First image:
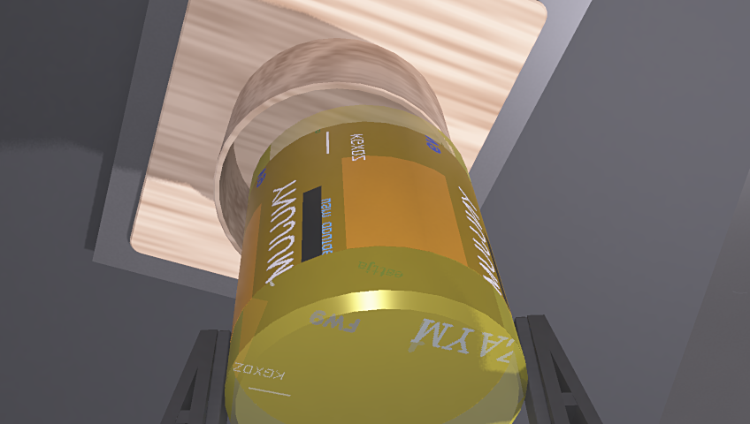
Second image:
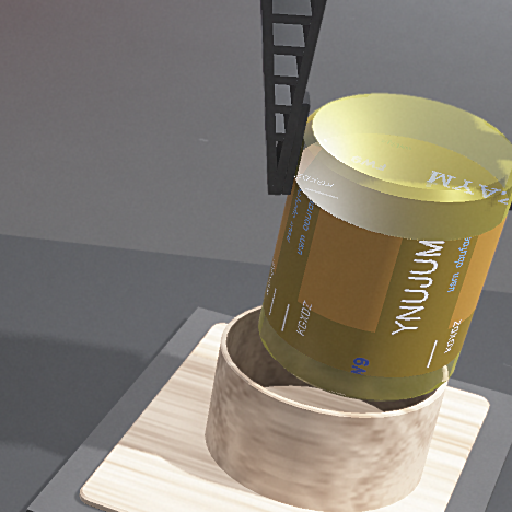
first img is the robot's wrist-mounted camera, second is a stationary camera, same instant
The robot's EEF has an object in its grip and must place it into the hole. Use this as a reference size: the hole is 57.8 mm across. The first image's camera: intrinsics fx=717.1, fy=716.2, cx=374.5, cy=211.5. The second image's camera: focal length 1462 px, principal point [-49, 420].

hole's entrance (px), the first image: [338, 199]
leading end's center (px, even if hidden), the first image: [360, 197]
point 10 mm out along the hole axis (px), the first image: [338, 221]
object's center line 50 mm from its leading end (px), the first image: [374, 355]
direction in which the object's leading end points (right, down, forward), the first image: [-0.07, -0.61, 0.79]
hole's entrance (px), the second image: [333, 354]
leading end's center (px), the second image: [354, 345]
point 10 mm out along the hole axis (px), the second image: [340, 322]
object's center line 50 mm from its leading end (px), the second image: [400, 183]
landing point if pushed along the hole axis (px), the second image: [352, 353]
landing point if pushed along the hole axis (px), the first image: [360, 192]

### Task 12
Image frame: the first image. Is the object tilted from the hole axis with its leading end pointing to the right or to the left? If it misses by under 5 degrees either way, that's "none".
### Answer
none

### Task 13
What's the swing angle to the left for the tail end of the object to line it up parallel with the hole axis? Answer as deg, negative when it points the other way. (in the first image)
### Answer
1

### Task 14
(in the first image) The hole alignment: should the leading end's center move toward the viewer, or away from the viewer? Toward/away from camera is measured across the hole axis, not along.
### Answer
away

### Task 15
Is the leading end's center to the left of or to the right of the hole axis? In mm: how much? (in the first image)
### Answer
right, 5.4 mm

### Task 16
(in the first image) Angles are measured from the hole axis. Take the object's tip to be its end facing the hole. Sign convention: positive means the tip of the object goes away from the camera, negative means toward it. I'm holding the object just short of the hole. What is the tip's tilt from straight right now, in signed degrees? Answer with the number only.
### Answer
-5
